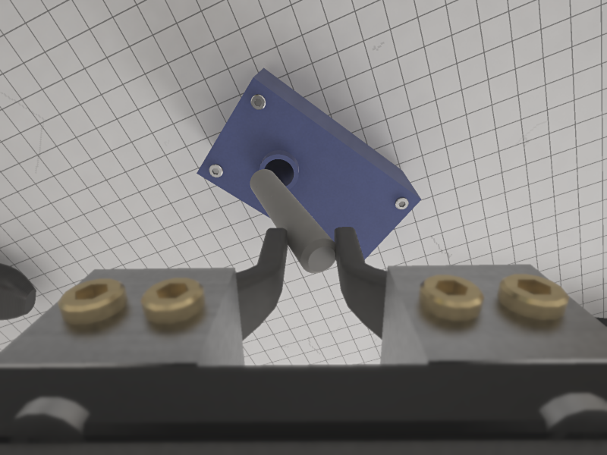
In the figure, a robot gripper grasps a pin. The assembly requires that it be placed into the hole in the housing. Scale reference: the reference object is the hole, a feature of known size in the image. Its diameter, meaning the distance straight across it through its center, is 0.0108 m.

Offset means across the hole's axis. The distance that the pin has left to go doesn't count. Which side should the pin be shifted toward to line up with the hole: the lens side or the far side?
the far side
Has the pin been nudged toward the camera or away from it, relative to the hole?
Toward it
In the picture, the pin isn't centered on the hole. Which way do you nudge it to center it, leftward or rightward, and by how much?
Rightward, 4.5 mm
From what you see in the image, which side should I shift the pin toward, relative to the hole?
The right
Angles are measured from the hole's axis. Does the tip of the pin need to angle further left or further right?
Further right
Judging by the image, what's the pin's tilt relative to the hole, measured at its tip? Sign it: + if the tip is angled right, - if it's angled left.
-21°
